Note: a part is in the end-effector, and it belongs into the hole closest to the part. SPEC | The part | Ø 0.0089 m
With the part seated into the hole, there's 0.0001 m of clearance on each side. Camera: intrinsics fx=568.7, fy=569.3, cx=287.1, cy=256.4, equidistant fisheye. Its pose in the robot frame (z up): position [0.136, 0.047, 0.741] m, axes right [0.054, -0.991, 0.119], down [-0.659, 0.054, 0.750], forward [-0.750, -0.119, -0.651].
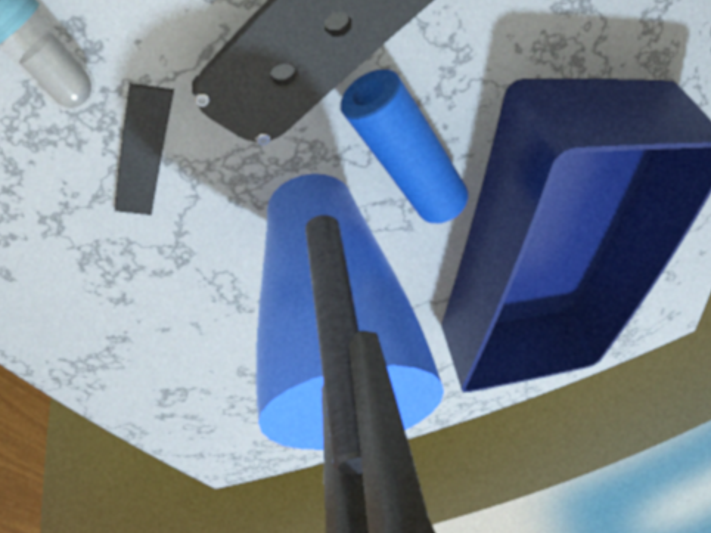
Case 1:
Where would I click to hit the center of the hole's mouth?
[283, 76]
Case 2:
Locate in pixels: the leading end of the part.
[322, 225]
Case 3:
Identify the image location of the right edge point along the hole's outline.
[296, 73]
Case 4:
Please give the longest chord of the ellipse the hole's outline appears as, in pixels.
26 px
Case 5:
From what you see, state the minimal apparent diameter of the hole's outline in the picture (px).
22 px
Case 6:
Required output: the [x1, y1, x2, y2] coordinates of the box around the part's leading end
[308, 215, 335, 236]
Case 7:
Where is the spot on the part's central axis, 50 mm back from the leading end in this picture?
[347, 393]
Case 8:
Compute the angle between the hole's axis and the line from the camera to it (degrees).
31°
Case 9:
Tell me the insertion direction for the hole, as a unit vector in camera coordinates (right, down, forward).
[-0.12, -0.75, 0.65]
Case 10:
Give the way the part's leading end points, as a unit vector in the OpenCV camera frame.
[-0.06, -0.69, 0.72]
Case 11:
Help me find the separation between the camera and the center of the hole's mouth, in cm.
20.2 cm
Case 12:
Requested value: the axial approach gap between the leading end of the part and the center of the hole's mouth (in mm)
73.0 mm
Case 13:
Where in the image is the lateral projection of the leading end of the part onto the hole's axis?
[316, 224]
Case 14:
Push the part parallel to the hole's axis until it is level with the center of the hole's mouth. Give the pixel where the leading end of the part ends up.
[288, 77]
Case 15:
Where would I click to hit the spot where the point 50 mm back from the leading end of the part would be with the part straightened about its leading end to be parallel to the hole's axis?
[360, 402]
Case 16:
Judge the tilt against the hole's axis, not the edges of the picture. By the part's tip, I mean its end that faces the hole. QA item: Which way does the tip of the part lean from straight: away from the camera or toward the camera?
The tip leans 6° away from the camera.
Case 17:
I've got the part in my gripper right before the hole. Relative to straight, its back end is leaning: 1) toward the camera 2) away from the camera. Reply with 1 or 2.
1
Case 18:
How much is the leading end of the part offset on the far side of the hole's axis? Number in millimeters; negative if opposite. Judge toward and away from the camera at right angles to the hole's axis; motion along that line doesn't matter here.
1.0
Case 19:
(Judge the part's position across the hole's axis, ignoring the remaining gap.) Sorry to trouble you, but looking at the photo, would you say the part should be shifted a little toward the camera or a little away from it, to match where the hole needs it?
toward
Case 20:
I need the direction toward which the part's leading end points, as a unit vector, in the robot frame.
[-0.08, -0.07, -0.99]
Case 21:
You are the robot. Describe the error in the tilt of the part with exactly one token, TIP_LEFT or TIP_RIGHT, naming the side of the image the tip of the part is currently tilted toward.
TIP_RIGHT
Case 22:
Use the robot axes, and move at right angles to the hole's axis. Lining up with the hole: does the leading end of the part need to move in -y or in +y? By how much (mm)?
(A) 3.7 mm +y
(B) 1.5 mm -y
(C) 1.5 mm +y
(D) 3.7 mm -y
C
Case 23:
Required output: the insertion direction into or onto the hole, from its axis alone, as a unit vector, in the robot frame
[0.00, 0.00, -1.00]
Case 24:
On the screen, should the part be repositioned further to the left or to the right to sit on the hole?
It should be repositioned further to the left.
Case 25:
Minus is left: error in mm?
1.3 mm
